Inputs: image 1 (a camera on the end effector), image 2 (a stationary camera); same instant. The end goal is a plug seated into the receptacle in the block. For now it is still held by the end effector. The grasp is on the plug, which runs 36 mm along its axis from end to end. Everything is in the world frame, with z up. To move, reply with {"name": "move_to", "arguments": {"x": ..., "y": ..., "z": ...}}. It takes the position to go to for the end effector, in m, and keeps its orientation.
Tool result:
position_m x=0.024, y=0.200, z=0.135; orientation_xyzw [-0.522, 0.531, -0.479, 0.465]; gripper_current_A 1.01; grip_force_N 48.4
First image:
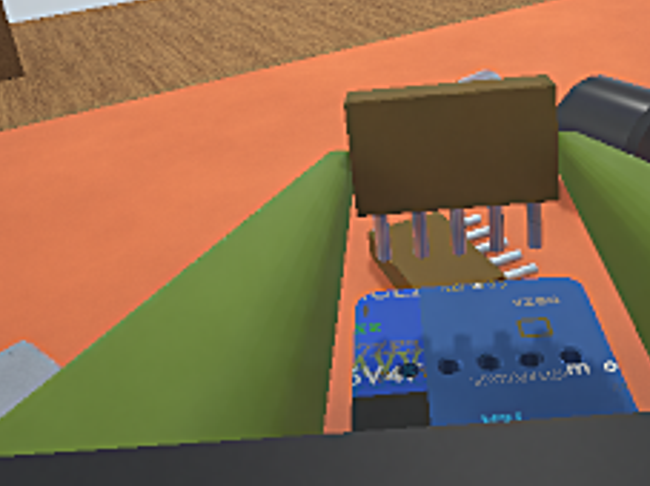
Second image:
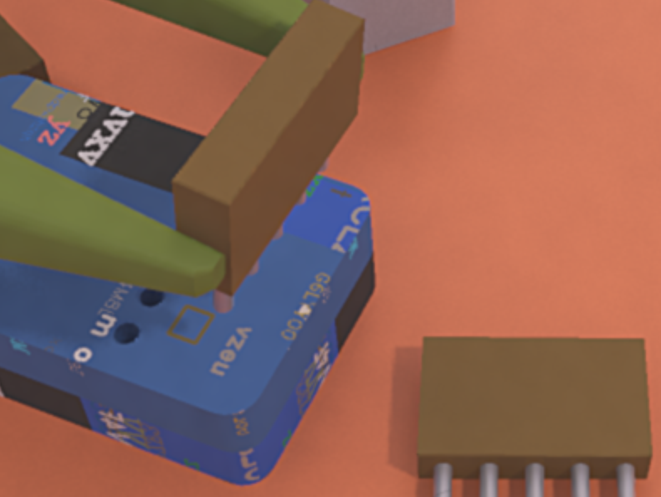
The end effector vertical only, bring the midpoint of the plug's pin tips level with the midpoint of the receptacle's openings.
{"name": "move_to", "arguments": {"x": 0.024, "y": 0.200, "z": 0.121}}

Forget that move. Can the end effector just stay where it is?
{"name": "move_to", "arguments": {"x": 0.024, "y": 0.200, "z": 0.135}}
